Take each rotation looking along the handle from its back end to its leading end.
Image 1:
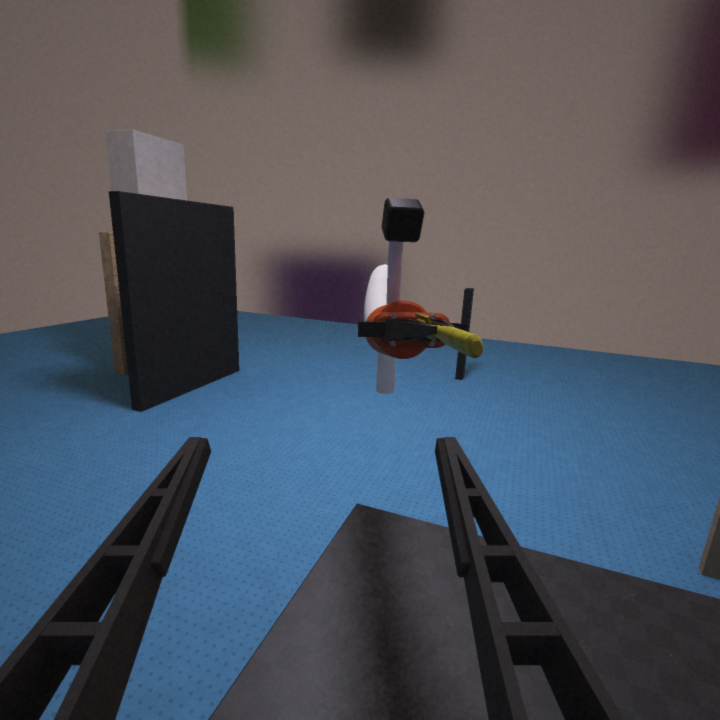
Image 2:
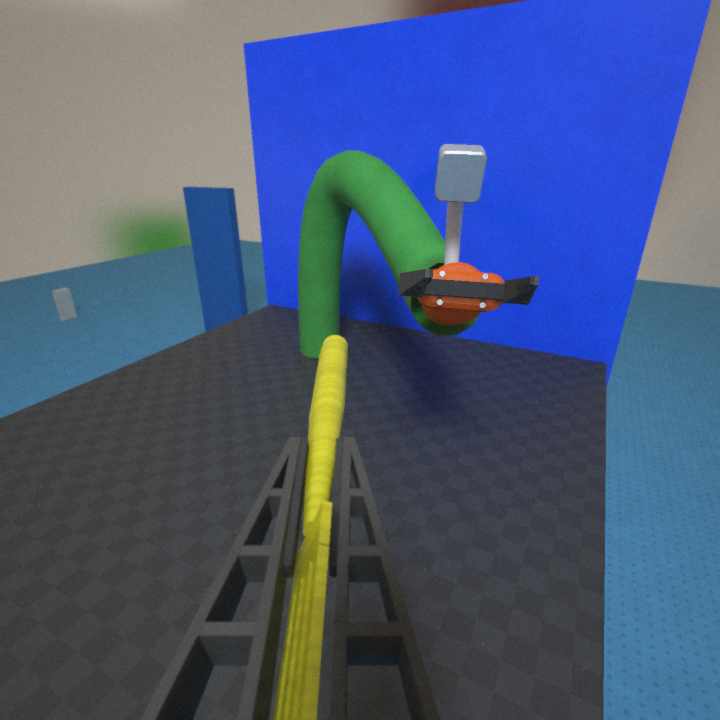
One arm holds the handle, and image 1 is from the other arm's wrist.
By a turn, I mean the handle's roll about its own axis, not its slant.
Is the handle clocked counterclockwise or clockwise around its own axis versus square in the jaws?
Clockwise

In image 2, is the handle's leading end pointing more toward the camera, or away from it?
Away

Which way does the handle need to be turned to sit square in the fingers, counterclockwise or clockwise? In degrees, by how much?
Counterclockwise, 21°
